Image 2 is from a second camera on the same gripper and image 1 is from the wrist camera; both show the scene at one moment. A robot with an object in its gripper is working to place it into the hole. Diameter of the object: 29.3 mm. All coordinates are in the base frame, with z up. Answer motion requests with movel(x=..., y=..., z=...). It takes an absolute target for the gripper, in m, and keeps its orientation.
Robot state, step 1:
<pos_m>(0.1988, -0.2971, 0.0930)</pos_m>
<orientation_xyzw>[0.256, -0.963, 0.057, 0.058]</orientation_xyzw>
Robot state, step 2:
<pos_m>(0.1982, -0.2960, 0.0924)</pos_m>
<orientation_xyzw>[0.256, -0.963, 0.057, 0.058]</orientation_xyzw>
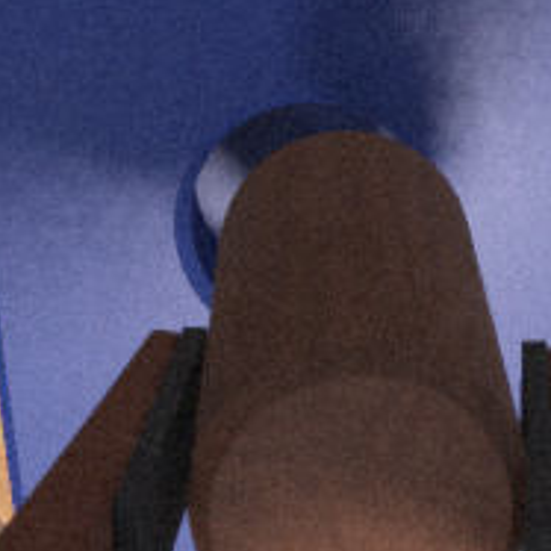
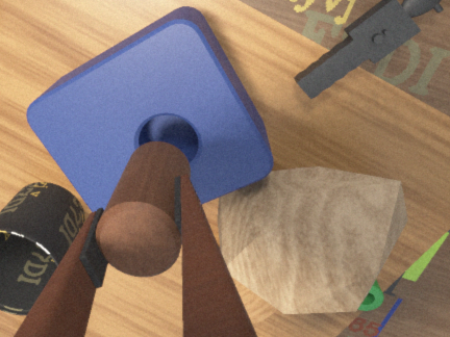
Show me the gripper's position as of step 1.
(0.1988, -0.2971, 0.0930)

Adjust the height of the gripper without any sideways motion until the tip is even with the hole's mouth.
movel(x=0.1982, y=-0.2960, z=0.0752)
